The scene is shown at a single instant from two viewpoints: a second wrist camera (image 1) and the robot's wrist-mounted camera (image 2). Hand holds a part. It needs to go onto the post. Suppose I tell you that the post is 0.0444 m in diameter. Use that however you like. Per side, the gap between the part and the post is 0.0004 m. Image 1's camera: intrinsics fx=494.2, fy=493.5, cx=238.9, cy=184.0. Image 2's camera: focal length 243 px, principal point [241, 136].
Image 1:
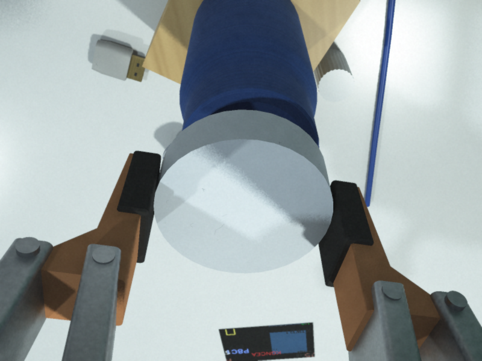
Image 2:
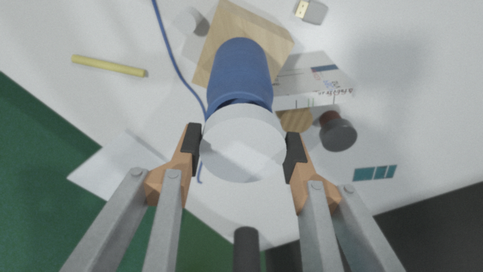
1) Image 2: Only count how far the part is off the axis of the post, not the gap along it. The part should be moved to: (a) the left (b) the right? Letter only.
a

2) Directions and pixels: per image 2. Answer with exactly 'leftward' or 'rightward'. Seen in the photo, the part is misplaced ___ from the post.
rightward

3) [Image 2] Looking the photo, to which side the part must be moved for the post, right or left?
Left
